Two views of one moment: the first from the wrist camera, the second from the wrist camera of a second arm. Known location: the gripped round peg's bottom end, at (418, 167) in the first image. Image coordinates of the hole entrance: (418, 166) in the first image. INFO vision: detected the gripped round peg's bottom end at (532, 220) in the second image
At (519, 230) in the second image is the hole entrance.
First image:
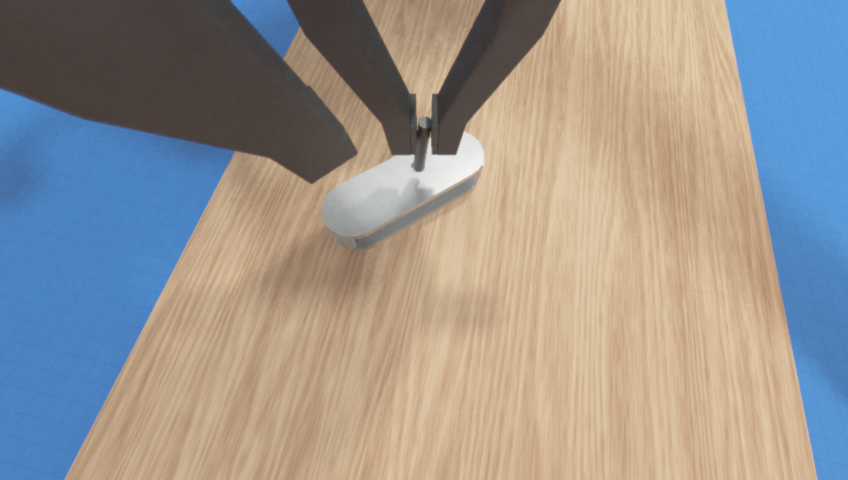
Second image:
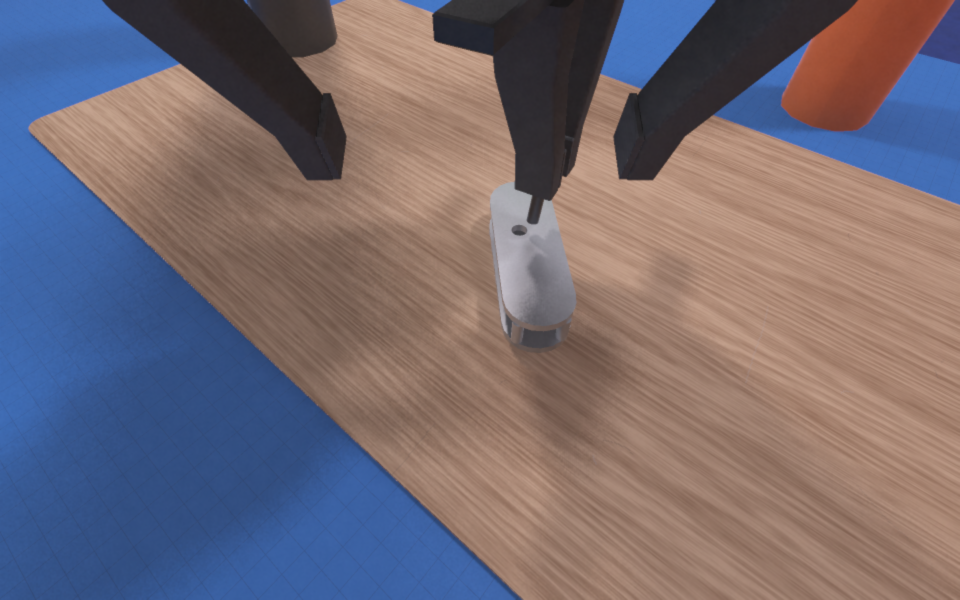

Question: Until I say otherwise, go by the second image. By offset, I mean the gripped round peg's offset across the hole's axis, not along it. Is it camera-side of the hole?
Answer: Yes.
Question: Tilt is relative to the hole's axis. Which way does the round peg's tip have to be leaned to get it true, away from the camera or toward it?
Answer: Away
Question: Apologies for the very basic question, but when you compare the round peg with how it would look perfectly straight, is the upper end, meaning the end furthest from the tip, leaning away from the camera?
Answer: Yes
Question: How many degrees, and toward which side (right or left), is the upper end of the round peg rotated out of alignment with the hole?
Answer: 5° to the right
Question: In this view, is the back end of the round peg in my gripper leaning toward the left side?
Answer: No
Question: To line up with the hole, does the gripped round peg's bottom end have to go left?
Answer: yes
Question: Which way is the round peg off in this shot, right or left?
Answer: It's off to the right.
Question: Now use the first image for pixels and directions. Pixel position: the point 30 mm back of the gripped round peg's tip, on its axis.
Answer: (424, 127)
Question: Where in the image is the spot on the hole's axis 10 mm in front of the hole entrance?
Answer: (417, 154)
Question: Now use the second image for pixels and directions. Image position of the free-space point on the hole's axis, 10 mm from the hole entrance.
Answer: (520, 213)
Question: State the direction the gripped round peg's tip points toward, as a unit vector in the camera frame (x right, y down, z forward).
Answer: [-0.10, 0.66, 0.75]
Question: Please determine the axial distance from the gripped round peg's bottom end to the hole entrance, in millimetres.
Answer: 7.8 mm
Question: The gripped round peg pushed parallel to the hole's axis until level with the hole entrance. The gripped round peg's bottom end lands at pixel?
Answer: (531, 233)
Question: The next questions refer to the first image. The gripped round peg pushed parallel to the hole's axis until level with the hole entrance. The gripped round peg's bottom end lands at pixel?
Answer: (418, 176)
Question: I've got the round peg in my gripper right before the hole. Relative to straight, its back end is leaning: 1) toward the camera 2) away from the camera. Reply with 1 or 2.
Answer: 1
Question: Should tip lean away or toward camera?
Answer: toward
